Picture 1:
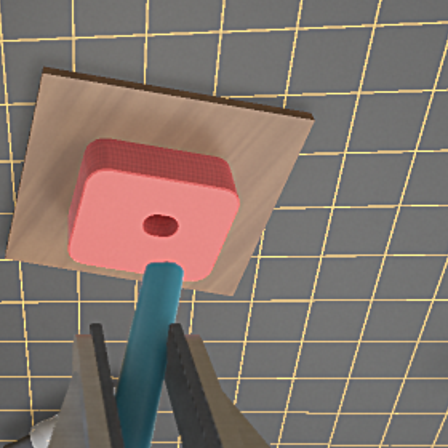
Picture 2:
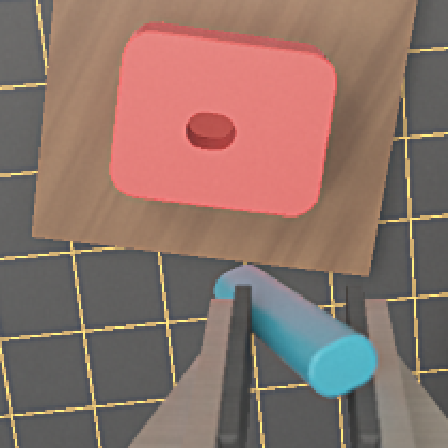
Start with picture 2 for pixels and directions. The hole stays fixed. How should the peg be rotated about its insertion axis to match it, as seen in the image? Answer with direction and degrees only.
clockwise 29.0 degrees
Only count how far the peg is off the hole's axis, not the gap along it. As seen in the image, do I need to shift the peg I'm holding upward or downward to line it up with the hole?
upward
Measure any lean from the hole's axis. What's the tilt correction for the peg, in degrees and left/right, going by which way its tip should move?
12.8° right
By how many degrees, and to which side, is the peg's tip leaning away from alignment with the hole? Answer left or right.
12.8 degrees, left
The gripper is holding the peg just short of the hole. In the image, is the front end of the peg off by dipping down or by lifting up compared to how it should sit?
down
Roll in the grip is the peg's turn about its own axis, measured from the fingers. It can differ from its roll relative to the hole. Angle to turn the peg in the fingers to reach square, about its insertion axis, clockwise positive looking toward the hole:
+22.2°
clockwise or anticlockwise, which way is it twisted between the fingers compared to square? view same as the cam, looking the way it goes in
anticlockwise
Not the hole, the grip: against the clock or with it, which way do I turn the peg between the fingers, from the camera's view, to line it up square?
with
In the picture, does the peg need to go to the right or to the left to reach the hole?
It needs to go to the left.
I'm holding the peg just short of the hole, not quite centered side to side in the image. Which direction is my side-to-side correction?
Leftward.
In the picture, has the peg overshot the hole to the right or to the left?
It has overshot to the right.
